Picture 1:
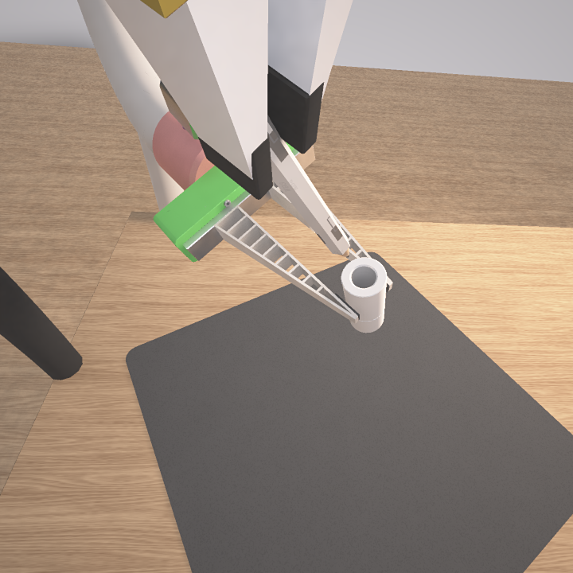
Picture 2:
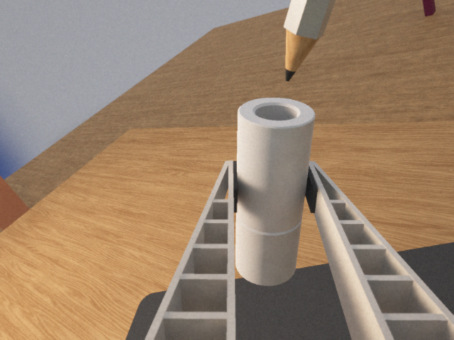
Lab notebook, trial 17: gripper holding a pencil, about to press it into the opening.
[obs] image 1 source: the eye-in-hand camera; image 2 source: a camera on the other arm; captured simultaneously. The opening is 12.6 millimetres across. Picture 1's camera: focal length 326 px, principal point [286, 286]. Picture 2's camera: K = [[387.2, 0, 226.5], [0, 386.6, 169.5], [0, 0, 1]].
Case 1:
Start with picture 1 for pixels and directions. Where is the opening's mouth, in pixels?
[363, 276]
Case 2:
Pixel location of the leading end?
[347, 256]
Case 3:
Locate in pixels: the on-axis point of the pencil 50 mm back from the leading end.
[308, 202]
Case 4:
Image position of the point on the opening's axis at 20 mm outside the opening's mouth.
[362, 257]
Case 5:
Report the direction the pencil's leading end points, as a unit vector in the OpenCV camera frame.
[0.44, 0.32, 0.84]
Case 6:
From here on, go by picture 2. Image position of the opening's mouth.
[276, 110]
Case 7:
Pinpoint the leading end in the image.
[287, 80]
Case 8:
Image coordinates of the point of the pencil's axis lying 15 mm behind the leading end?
[306, 22]
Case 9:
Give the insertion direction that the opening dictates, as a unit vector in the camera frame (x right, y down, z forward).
[0.00, 0.85, 0.52]
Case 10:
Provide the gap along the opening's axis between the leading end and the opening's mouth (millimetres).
12.1 mm
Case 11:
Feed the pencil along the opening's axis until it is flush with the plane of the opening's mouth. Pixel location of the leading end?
[283, 123]
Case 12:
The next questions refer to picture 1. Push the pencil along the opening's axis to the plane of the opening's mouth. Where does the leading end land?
[349, 268]
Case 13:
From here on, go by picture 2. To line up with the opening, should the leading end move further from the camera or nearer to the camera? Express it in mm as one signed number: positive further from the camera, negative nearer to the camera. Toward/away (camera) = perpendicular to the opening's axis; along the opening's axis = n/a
8.4
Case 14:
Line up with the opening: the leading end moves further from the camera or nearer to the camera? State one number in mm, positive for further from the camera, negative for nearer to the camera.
8.4
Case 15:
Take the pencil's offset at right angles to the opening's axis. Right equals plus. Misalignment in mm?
2.4 mm
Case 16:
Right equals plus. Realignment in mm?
-2.4 mm
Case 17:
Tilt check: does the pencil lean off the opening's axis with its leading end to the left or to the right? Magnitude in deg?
left, 13 degrees
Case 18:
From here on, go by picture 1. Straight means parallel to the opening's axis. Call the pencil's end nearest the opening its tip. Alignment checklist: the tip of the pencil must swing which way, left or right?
left
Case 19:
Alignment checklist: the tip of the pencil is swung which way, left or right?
right
